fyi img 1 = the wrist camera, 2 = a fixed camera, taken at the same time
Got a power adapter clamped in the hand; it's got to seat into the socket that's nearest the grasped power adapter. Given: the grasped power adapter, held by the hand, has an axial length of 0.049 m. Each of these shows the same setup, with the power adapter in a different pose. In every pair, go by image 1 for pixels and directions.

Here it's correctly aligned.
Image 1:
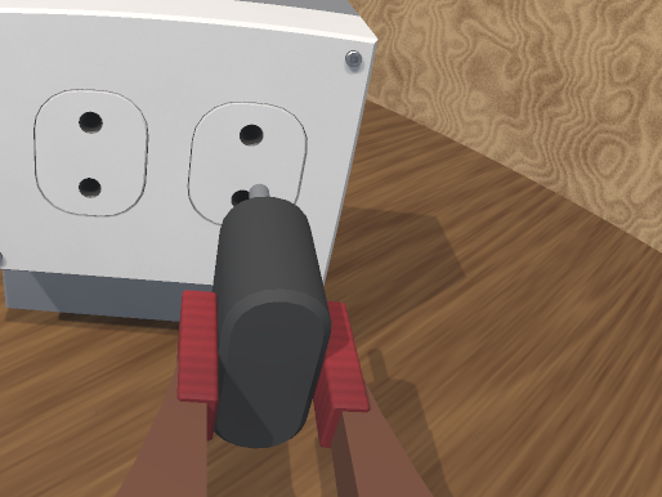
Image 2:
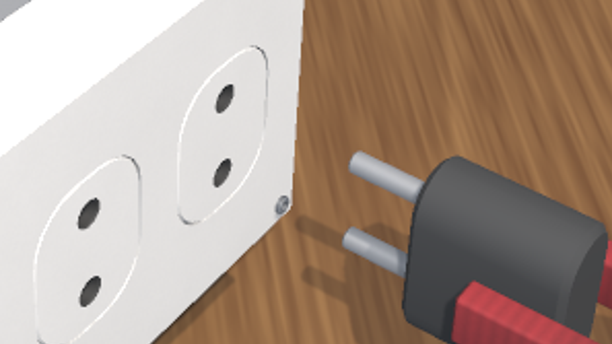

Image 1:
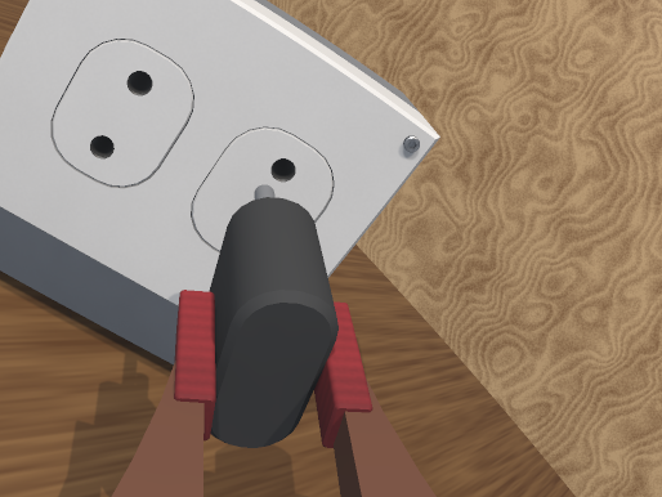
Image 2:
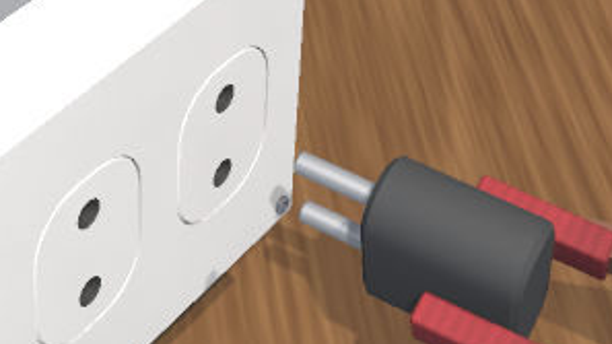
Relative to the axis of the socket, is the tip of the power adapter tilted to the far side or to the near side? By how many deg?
Near side, 7°

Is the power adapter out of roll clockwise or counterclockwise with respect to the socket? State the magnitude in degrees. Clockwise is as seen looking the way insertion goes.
Counterclockwise, 19°
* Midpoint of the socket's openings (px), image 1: [261, 199]
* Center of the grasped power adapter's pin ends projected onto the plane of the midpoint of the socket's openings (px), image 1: [252, 194]
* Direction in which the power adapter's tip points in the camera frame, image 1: [0.02, -0.61, 0.79]
